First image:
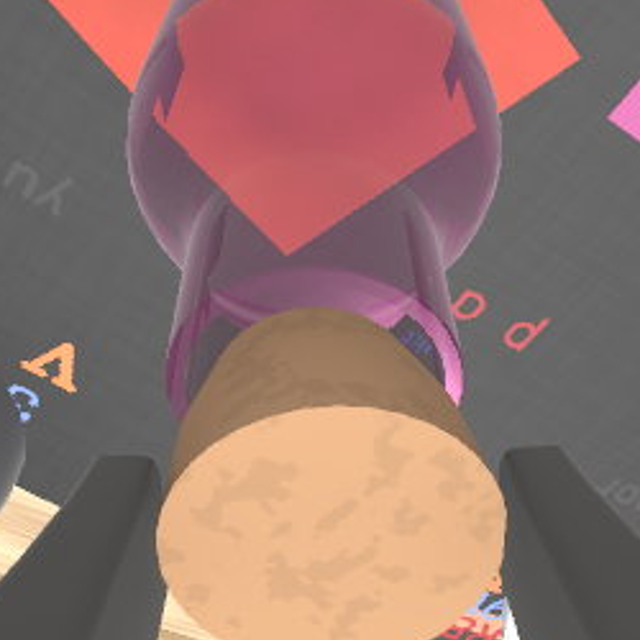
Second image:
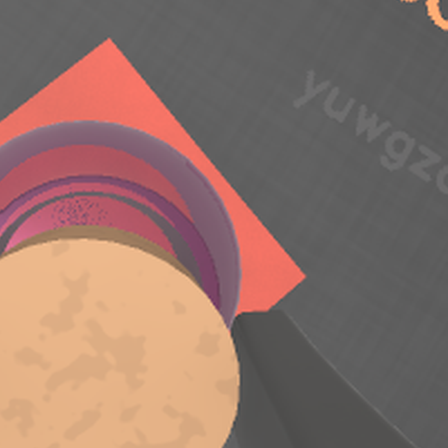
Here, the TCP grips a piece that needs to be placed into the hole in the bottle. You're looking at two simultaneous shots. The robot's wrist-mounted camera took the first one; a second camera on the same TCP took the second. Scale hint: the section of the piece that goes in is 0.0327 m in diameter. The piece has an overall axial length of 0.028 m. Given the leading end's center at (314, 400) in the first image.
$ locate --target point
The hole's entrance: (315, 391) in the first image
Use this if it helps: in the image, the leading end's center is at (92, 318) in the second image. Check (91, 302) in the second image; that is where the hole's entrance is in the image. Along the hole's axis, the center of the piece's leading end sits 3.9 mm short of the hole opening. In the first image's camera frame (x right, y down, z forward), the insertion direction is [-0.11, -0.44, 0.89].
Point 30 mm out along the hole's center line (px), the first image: (319, 578)
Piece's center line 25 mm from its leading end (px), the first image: (331, 531)
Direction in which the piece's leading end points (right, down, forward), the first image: [-0.17, -0.28, 0.94]
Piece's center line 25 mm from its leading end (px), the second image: (85, 378)
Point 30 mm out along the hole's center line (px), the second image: (96, 329)
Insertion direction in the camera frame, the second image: [-0.11, 0.21, 0.97]
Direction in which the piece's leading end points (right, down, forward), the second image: [-0.06, 0.05, 1.00]
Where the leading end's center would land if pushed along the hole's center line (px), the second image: (92, 314)
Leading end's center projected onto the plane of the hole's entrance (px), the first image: (314, 380)
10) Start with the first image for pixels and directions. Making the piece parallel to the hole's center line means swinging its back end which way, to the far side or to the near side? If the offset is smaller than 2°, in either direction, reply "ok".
Far side
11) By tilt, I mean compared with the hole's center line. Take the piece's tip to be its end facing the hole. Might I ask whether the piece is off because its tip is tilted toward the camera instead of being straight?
No
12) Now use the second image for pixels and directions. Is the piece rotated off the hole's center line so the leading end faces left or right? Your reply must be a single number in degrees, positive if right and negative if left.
+3.1
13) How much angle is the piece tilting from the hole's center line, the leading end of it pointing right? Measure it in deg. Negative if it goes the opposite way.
+3.1
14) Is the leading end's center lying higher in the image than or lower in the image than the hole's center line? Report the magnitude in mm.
Lower, 1.9 mm
